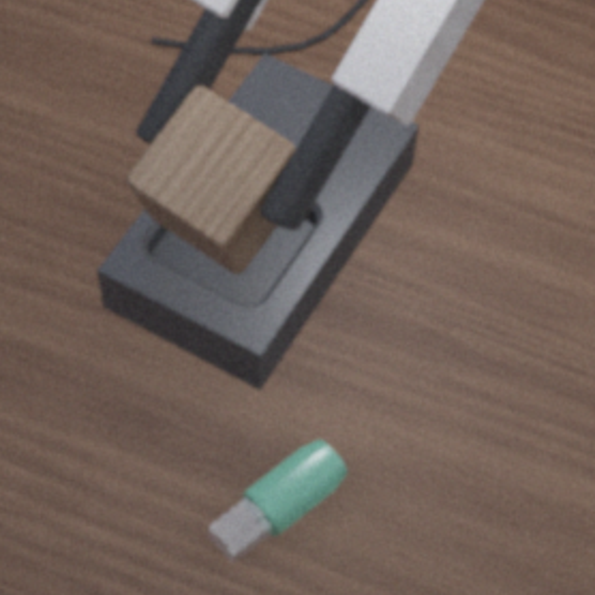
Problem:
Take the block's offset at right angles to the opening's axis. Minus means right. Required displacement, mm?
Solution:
-1.2 mm

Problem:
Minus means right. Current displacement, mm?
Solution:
1.2 mm

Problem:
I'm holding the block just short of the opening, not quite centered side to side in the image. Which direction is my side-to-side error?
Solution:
Leftward.

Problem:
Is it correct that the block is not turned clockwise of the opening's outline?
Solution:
No

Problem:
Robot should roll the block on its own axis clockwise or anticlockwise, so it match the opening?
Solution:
anticlockwise

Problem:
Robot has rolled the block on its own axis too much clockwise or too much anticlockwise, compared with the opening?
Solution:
clockwise

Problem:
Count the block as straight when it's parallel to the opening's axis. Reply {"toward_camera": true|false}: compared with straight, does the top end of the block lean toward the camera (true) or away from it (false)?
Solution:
{"toward_camera": true}

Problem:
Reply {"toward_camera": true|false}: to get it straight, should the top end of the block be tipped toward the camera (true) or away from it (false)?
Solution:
{"toward_camera": false}

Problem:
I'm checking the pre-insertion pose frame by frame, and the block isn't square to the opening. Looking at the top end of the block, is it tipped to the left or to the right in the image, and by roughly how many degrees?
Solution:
To the left, about 9°

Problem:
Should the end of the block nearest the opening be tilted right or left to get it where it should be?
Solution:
left

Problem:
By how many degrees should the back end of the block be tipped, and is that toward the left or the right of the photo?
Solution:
9°, toward the right.
